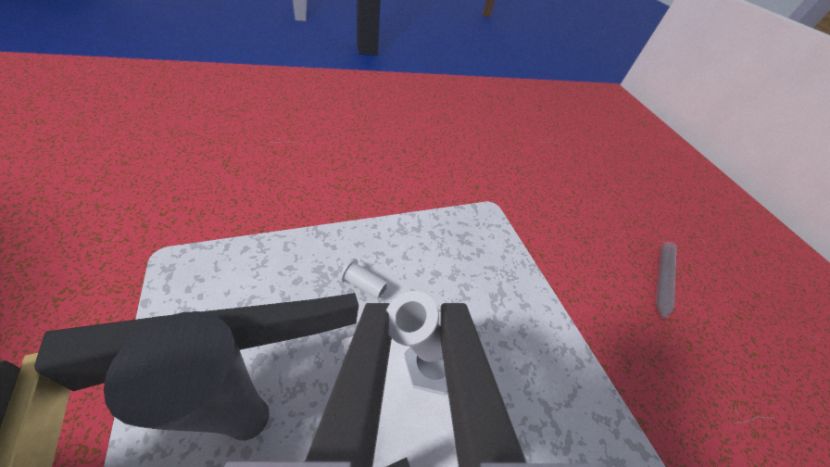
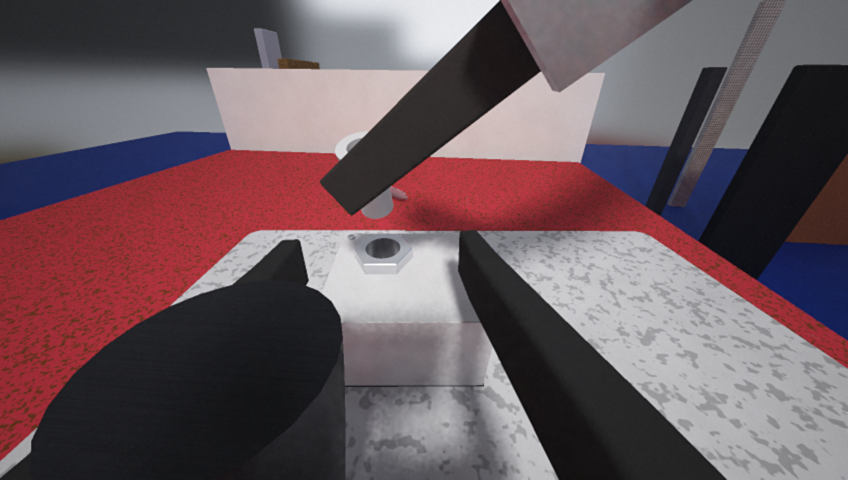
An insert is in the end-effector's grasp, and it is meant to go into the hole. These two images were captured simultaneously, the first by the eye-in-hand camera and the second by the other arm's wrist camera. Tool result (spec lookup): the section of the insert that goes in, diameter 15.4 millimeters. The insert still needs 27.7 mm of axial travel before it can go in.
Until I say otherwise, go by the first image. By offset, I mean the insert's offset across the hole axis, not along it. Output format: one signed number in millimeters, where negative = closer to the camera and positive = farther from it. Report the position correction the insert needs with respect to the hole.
2

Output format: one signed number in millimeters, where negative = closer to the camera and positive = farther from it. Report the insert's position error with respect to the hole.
-2

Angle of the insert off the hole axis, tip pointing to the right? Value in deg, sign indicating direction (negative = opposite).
16

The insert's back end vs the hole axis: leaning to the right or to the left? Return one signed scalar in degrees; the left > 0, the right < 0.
16

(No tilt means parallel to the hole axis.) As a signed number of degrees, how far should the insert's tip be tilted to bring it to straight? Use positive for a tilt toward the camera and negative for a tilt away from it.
+6°

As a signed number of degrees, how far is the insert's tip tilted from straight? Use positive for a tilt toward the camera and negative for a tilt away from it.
-6°
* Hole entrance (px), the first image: (434, 360)
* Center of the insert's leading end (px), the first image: (430, 344)
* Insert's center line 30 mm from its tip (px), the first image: (413, 319)
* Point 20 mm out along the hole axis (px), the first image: (438, 347)
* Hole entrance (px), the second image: (383, 247)
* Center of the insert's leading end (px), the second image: (377, 206)
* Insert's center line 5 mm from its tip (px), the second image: (375, 199)
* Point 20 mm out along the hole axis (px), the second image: (380, 216)
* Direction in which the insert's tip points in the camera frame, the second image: [0.05, 0.61, 0.79]
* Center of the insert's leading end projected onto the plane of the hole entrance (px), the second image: (381, 252)
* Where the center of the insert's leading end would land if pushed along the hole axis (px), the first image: (426, 362)

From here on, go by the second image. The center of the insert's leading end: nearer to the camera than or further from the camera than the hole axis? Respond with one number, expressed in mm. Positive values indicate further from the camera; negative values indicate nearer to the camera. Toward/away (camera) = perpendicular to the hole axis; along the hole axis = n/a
-4

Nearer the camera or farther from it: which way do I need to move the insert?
Farther from it.
